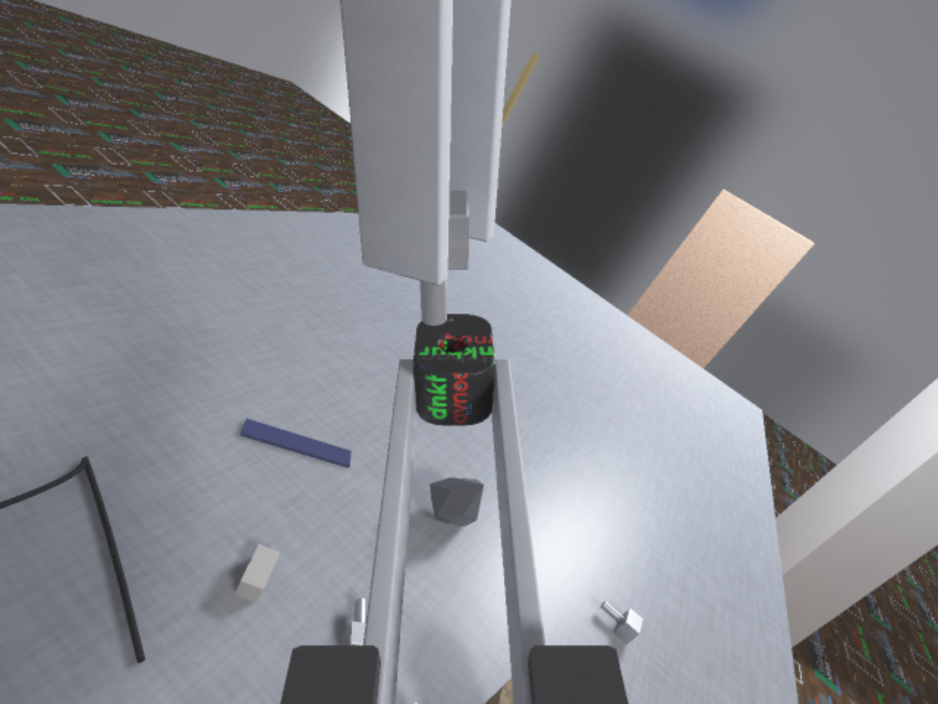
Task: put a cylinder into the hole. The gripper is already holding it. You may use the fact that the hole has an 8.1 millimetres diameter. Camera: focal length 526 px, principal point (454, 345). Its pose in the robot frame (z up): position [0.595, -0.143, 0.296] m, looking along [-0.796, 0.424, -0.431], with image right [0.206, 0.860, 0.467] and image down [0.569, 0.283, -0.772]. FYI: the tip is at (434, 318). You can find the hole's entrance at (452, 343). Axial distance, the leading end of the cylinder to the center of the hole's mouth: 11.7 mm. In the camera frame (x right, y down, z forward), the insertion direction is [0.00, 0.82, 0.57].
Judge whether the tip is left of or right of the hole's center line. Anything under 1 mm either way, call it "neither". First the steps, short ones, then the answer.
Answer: Tip at (434, 318), hole at (452, 343)
Gap along the axis ≈ 11.7 mm
Pushed straight in, it lands at (435, 352)
Its miss has a component of 17.5 px left
Scale that way ≈ 3.36 px/mm
Offset = 17.5 / 3.36 = 5.2 mm
Final answer: left

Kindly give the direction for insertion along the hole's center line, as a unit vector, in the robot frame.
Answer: [0.01, 0.48, -0.88]

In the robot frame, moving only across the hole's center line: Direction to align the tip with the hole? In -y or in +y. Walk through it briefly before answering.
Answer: Move right ≈ 5.2 mm, along [0.18, 0.86, 0.47]
Move away from the camera ≈ 4.2 mm, along [-0.98, 0.16, 0.08]
y: 5.2 × 0.86 + 4.2 × 0.16 = 5.1 mm
Final answer: +y

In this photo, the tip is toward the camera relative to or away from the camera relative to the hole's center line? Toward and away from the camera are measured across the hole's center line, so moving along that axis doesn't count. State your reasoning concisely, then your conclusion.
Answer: Tip at (434, 318), hole at (452, 343)
Gap along the axis ≈ 11.7 mm
Pushed straight in, it lands at (435, 352)
Its miss has a component of 8.1 px toward the camera
Scale that way ≈ 1.94 px/mm
Offset = 8.1 / 1.94 = 4.2 mm
Final answer: toward

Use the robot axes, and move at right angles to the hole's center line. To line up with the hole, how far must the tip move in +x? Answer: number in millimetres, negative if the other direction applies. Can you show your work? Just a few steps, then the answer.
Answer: Move right ≈ 5.2 mm, along [0.18, 0.86, 0.47]
Move away from the camera ≈ 4.2 mm, along [-0.98, 0.16, 0.08]
x: 5.2 × 0.18 + 4.2 × -0.98 = -3.2 mm
Final answer: -3.2

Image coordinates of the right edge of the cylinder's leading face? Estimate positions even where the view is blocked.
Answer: (447, 318)

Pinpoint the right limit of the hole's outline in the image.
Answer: (465, 343)

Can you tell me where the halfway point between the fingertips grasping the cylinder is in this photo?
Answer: (431, 251)

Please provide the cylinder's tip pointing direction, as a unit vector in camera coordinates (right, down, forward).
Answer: [0.00, 0.82, 0.57]

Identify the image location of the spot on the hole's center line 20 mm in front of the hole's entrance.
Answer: (452, 285)

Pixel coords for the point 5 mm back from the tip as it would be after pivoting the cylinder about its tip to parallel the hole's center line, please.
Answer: (433, 303)
